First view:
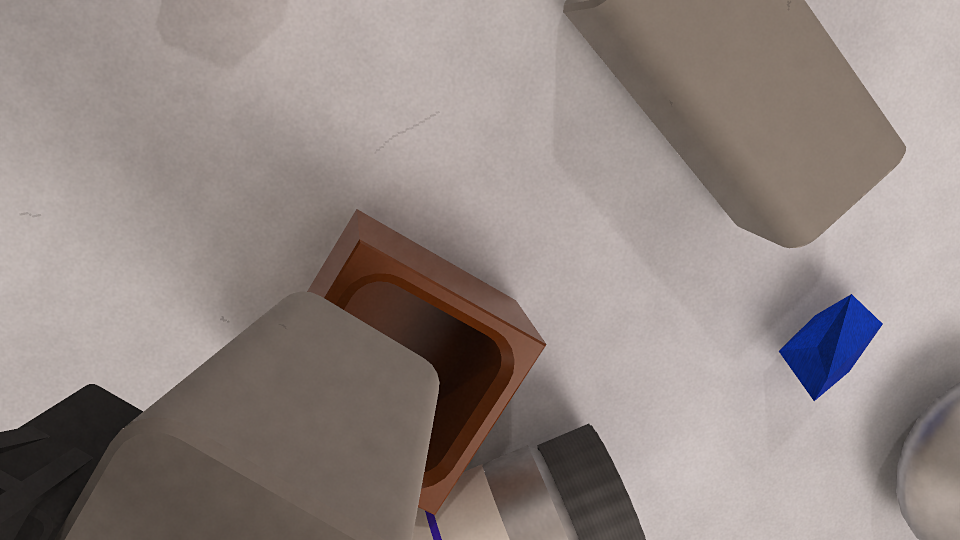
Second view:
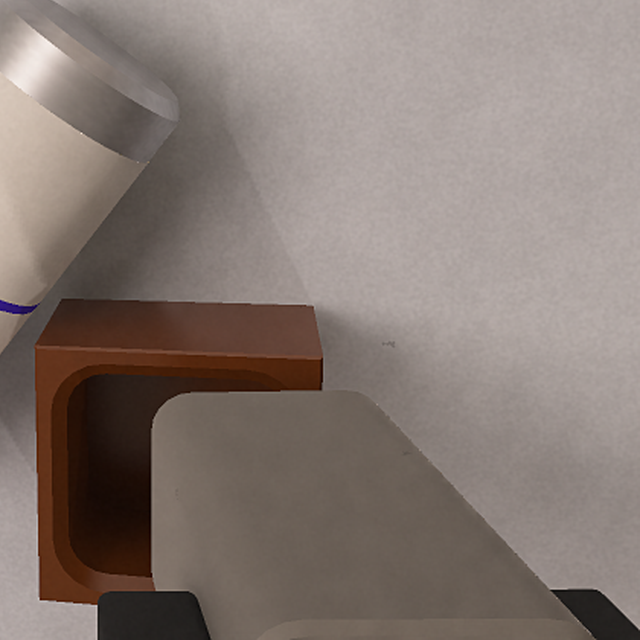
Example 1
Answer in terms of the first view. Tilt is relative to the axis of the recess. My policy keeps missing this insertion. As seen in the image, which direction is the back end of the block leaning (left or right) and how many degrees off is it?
Left, 9.4 degrees
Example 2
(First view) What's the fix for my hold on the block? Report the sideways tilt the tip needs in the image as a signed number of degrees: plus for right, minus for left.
-9.4°
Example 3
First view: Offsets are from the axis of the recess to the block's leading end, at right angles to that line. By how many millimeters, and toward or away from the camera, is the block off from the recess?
3.5 mm toward the camera.
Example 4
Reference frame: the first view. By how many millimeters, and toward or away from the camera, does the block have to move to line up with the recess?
3.5 mm away from the camera.
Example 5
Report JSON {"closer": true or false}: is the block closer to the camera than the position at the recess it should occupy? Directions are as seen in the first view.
{"closer": true}
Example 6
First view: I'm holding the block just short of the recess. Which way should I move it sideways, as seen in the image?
Right.
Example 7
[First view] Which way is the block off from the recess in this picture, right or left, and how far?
Left, 12.1 mm
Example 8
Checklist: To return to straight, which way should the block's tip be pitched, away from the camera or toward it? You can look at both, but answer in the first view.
The tip should be pitched 6.2° toward the camera.
